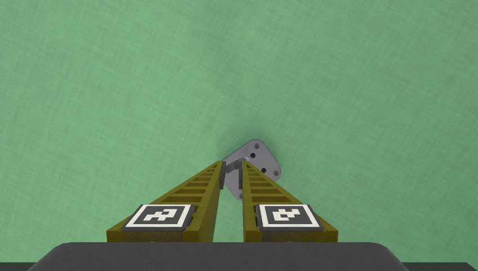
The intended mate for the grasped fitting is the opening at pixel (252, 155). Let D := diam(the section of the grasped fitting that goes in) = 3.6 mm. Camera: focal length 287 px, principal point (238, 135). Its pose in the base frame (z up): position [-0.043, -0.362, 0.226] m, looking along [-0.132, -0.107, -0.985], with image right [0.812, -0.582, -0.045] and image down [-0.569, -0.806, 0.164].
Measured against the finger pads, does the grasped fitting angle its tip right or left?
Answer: Right
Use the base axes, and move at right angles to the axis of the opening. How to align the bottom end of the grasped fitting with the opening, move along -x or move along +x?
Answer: +x
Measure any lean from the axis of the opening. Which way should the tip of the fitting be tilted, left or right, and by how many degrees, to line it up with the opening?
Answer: Left, 16 degrees
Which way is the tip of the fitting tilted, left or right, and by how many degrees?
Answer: Right, 16 degrees
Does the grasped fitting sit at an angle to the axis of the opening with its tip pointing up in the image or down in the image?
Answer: Down
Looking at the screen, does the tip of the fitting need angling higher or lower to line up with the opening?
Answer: Higher
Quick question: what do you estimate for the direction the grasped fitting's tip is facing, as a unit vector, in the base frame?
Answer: [0.17, -0.23, -0.96]
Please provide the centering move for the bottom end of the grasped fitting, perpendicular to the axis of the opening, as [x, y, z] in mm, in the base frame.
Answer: [5.2, -1.1, 0.0]
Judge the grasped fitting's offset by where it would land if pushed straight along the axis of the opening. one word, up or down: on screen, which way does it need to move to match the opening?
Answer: up
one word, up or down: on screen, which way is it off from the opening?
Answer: down
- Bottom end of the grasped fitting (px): (246, 159)
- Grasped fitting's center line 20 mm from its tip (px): (238, 163)
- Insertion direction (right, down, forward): [0.04, -0.16, 0.99]
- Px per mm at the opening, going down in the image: 1.2
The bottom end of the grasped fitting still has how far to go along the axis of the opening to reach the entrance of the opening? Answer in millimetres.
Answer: Hard to tell from nearly end-on: about 0 to 18 mm. A side view would settle it.
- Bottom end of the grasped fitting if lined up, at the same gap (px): (252, 156)
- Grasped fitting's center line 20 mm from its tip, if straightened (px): (246, 166)
